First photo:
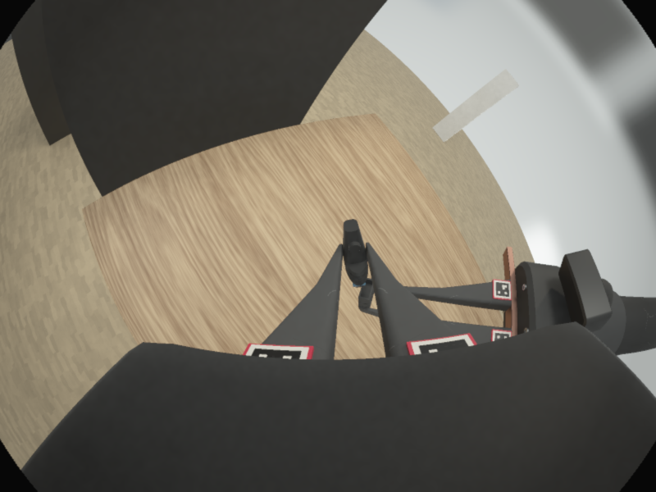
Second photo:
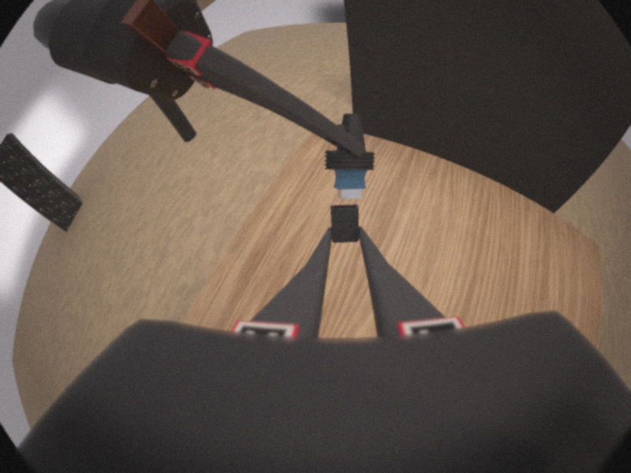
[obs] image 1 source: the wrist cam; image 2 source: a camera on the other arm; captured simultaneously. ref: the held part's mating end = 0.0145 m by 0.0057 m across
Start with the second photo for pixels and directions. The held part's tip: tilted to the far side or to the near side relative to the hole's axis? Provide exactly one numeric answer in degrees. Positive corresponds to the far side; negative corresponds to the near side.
-4
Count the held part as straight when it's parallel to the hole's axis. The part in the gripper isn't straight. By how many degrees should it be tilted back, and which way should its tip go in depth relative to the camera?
4°, tip away from the camera
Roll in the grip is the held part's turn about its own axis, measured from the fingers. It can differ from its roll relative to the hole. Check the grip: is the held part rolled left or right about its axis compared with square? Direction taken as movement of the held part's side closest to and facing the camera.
right
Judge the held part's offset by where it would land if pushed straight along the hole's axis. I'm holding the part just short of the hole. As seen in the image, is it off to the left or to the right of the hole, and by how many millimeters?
To the right, 3 mm
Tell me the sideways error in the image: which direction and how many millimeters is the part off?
Right, 3 mm
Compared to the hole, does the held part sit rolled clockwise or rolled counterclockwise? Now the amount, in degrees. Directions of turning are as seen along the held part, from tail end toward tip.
24° counterclockwise
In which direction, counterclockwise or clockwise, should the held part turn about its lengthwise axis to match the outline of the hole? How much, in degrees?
24° clockwise
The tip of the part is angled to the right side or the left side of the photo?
It is angled to the left side.
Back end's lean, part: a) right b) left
a
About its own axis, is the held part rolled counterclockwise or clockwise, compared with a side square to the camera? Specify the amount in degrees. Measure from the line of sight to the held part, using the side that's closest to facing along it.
28° counterclockwise
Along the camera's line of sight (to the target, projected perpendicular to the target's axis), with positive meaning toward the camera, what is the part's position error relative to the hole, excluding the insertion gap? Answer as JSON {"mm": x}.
{"mm": -8}
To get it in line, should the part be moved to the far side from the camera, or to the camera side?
To the camera side, 8 mm.
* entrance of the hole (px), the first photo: (366, 288)
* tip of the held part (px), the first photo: (357, 279)
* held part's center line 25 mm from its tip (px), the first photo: (355, 258)
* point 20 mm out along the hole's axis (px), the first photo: (367, 275)
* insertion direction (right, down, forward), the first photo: [0.13, 0.60, 0.79]
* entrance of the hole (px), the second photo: (344, 206)
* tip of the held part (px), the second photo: (349, 198)
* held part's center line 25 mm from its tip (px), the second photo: (350, 160)
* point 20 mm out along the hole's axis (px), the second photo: (343, 175)
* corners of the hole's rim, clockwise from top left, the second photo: (332, 205), (355, 204), (356, 207), (332, 208)
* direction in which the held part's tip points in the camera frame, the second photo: [-0.01, 0.93, 0.37]
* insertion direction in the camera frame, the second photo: [0.08, 0.90, 0.42]
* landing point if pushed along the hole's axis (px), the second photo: (349, 202)
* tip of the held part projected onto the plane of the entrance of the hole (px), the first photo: (358, 281)
